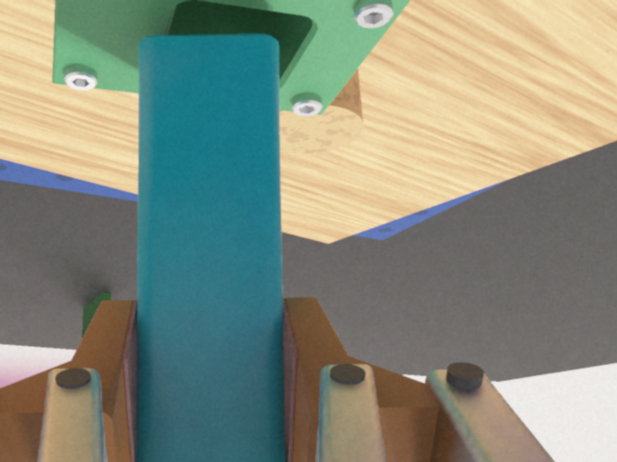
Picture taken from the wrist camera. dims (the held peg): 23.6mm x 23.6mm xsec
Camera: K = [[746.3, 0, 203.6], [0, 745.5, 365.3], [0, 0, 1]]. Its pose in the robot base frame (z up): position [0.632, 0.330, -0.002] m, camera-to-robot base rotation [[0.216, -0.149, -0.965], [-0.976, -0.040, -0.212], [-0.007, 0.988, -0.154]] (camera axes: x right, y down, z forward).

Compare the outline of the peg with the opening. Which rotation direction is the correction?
Clockwise
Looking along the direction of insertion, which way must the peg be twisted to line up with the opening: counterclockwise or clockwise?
clockwise
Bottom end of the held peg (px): (208,68)
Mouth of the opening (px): (232,51)
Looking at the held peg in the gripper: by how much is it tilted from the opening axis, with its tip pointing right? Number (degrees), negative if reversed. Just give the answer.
-1
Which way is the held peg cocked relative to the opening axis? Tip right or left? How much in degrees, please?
1° left
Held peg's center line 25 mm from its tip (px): (209,202)
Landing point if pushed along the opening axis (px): (209,45)
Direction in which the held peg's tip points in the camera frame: [0.00, -0.99, 0.11]
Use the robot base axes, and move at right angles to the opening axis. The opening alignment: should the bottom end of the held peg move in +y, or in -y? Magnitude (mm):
4.5 mm -y
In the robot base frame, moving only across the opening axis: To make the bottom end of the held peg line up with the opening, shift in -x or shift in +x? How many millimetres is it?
0.8 mm -x
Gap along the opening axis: 4.4 mm
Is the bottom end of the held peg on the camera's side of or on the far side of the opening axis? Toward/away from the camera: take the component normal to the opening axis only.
Camera's side
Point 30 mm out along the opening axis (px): (231,206)
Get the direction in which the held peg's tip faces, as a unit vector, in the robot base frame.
[0.04, 0.02, -1.00]
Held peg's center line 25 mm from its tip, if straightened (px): (208,200)
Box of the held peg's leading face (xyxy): [141, 33, 275, 97]
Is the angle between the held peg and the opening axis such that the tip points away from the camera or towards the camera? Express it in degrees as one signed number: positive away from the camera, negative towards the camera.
-2
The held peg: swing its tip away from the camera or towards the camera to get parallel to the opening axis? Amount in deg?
2° away
